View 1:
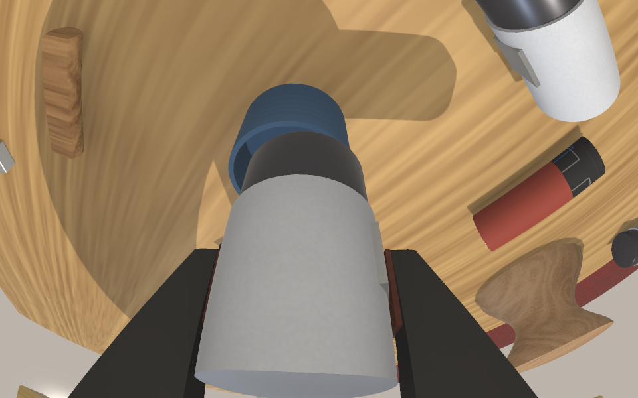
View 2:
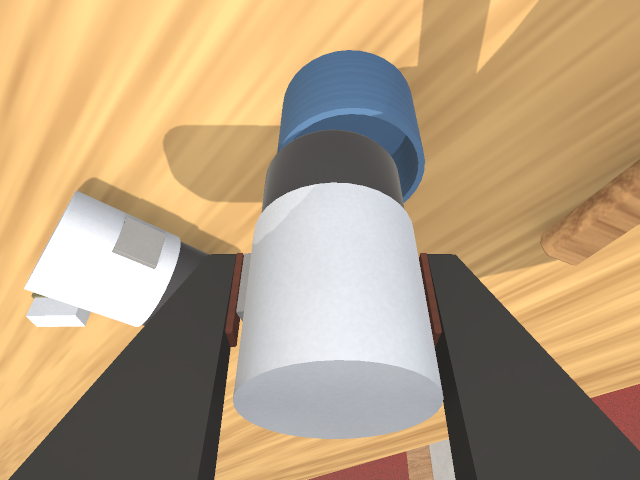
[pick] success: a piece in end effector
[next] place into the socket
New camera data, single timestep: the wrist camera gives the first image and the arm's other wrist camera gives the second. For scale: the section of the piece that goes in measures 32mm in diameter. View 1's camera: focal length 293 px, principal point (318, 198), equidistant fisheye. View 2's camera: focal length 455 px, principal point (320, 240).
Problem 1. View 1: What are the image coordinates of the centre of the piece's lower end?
(304, 177)

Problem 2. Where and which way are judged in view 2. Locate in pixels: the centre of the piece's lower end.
(331, 181)

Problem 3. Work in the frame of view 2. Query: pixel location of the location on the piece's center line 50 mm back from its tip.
(336, 379)

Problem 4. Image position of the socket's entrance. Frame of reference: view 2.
(349, 172)

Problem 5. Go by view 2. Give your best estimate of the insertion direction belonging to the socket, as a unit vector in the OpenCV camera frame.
[0.01, -0.76, 0.65]

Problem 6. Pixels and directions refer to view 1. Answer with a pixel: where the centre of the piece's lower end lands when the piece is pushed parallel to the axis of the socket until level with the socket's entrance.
(304, 172)

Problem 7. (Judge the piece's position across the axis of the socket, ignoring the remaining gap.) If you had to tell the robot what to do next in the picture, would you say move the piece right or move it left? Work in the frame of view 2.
I'd say move it right.

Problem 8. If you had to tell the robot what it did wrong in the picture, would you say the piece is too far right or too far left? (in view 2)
I'd say it's too far left.

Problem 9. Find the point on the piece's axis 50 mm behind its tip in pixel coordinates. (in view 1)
(296, 365)

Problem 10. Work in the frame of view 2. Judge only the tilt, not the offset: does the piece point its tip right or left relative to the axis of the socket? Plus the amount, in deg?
left, 1 deg

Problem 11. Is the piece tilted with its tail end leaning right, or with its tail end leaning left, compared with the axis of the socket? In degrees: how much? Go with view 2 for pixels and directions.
right, 1 deg

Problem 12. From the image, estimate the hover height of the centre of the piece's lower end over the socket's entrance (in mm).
2 mm

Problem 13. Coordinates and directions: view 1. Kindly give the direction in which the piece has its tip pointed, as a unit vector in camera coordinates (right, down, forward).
[0.00, -0.70, 0.71]

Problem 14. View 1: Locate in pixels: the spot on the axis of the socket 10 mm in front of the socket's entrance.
(287, 200)

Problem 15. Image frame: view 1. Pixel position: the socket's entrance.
(290, 175)

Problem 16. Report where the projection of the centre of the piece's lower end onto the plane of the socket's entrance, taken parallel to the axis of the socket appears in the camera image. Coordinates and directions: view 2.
(331, 175)

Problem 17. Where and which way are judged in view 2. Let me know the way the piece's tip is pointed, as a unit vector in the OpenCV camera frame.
[0.00, -0.76, 0.65]
